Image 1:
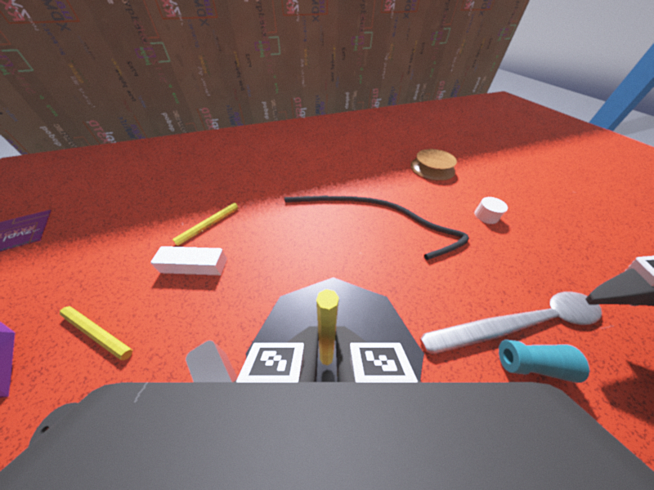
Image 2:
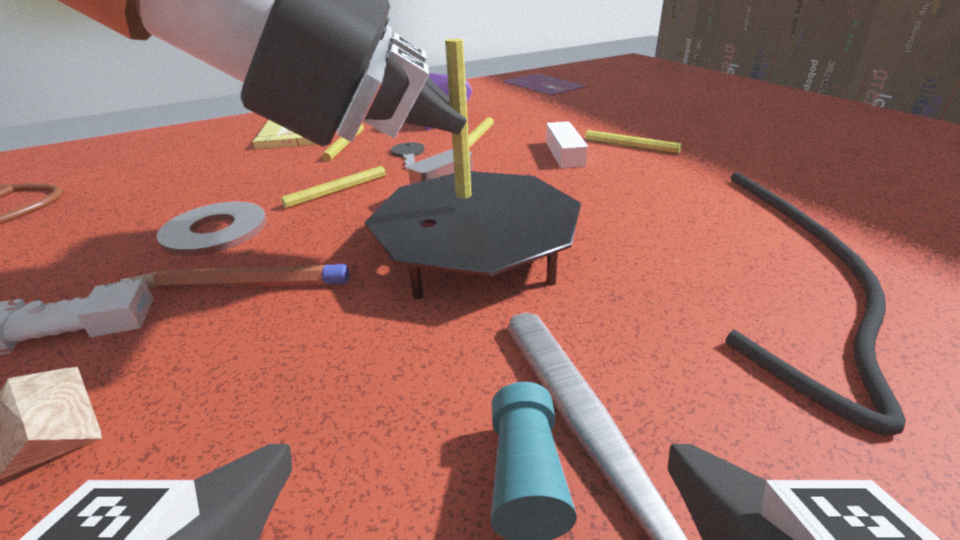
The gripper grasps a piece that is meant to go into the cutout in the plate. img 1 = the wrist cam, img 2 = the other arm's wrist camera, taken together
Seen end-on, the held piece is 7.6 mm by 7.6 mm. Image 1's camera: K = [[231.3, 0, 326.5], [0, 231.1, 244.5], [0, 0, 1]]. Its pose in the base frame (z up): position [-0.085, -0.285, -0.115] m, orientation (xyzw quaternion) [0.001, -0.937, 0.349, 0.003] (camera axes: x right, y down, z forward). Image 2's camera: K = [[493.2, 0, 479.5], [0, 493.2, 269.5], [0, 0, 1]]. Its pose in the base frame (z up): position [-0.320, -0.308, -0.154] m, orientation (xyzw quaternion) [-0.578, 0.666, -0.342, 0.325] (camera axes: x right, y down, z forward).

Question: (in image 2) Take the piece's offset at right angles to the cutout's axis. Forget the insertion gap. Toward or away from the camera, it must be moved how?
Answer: Toward the camera
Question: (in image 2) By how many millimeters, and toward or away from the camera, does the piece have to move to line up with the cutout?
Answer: 13.7 mm toward the camera.
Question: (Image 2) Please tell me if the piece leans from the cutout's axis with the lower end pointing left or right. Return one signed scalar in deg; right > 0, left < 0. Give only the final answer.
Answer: 0
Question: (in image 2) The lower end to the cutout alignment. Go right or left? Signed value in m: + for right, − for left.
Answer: -0.0193
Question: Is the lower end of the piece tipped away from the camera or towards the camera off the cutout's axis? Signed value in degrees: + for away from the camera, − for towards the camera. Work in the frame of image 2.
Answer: 0
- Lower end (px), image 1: [326, 358]
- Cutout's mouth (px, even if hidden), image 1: [349, 399]
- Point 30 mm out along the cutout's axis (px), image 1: [355, 389]
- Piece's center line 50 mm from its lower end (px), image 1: [327, 325]
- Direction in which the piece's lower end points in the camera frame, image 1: [-0.01, 0.65, 0.76]
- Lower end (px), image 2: [463, 195]
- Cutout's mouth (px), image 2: [428, 223]
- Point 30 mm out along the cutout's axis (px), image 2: [421, 166]
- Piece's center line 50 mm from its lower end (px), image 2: [457, 96]
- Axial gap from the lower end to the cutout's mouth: 0.0072 m
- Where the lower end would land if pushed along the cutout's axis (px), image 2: [464, 208]
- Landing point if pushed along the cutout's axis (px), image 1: [326, 361]
